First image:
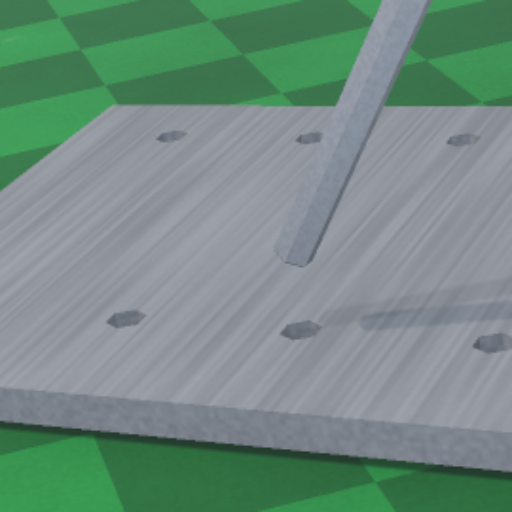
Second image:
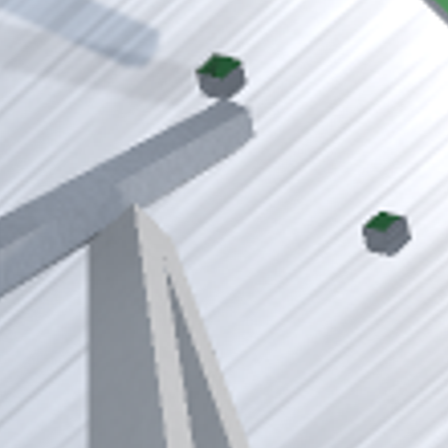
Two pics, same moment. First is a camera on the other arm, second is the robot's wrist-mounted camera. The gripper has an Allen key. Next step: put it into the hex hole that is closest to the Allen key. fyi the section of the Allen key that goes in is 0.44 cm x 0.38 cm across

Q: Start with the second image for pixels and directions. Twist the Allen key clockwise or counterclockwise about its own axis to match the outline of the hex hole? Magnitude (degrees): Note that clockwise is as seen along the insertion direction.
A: 0°
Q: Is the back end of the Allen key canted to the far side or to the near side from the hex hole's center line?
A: near side
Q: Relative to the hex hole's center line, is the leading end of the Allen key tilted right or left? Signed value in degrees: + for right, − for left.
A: 20
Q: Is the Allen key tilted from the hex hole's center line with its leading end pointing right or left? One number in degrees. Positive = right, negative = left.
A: 20
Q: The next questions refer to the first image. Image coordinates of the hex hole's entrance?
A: (301, 330)
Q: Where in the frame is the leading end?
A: (292, 256)
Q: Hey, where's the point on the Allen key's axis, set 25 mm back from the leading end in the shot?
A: (393, 31)
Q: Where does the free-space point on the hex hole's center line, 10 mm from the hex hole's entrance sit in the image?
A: (290, 240)
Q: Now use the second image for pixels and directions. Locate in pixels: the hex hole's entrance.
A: (221, 77)
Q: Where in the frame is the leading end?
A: (231, 124)
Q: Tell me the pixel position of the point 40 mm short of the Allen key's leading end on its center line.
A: (34, 237)
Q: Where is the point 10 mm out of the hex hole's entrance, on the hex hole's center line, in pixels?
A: (233, 134)
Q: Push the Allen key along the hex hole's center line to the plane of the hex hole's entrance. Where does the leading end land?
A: (221, 78)
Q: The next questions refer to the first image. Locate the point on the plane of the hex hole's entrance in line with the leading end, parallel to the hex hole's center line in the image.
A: (301, 330)
